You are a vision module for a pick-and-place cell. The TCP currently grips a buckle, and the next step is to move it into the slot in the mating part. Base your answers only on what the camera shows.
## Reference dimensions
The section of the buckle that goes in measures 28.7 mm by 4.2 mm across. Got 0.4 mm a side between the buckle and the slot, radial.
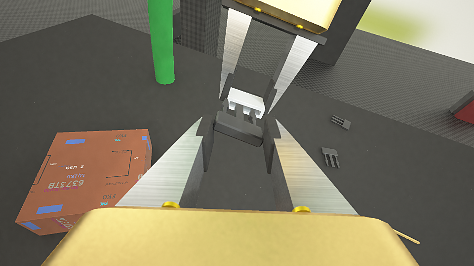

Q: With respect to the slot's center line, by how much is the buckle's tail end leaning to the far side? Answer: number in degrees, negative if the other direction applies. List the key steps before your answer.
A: If it were straight, the buckle would be seen about 22° from end-on
It's seen about 22° from end-on
Its tail end leans 22 - 22 = 0°
Final answer: 0
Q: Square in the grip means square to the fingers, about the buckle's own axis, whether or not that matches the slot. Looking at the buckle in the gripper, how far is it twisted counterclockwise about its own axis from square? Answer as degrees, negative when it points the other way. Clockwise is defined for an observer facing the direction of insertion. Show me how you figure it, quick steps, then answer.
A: Across its leading end, its midline runs from [224, 100] to [253, 112]
Square in the fingers, that would run from [222, 106] to [254, 107]
So it's rolled about 23° clockwise
Final answer: -23
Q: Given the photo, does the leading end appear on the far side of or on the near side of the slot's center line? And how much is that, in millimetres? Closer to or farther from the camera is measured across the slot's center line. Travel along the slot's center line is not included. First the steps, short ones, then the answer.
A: Leading end at [238, 106], slot at [245, 108]
Gap along the axis ≈ 15.2 mm
Pushed straight in, it lands at [239, 100]
Its miss has a component of 8.4 px to the near side
Scale that way ≈ 1.06 px/mm
Offset = 8.4 / 1.06 = 7.9 mm
Final answer: near side, 7.9 mm
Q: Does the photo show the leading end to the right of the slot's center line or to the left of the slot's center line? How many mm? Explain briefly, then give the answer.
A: Leading end at [238, 106], slot at [245, 108]
Gap along the axis ≈ 15.2 mm
Pushed straight in, it lands at [239, 100]
Its miss has a component of 5.8 px left
Scale that way ≈ 1.13 px/mm
Offset = 5.8 / 1.13 = 5.1 mm
Final answer: left, 5.1 mm
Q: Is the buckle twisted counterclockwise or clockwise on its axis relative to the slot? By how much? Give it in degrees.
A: clockwise, 5°
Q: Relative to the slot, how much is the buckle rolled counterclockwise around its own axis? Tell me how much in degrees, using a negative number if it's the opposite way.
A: -5
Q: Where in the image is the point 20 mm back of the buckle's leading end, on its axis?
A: [238, 117]
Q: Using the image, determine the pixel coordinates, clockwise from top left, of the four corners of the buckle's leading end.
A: [225, 98], [254, 110], [252, 114], [223, 102]
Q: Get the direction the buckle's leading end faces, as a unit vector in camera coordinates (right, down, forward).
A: [0.01, -0.49, 0.87]
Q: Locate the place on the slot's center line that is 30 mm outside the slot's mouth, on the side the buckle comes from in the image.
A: [245, 123]
